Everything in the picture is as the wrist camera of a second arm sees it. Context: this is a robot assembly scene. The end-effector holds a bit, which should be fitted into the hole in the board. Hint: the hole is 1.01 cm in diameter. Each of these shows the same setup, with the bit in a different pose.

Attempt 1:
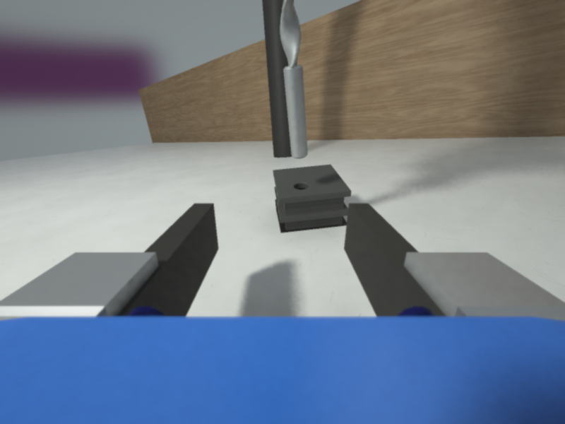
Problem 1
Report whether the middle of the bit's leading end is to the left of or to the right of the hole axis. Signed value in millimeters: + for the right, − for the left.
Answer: -0.4
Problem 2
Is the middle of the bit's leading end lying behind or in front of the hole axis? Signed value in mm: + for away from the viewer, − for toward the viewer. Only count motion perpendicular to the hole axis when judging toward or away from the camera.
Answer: -3.7
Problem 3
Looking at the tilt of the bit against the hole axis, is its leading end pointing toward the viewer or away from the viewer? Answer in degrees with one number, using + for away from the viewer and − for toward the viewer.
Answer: +2
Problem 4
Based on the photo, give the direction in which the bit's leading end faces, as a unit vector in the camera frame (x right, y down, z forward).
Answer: [0.11, 0.82, 0.56]

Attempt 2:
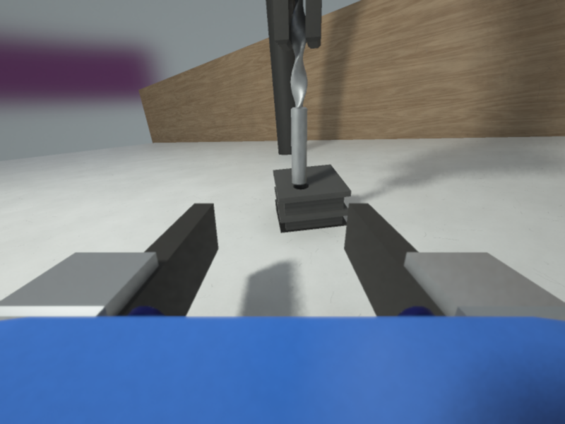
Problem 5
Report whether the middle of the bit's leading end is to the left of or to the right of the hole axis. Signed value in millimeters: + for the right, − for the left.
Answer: -1.2
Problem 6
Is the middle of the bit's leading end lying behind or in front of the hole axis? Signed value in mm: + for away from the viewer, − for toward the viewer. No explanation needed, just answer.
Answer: +1.6
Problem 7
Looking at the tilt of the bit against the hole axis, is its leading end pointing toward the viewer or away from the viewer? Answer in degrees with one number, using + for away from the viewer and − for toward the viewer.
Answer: -10
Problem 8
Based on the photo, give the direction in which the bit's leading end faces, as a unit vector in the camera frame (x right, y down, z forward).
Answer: [0.03, 0.92, 0.38]
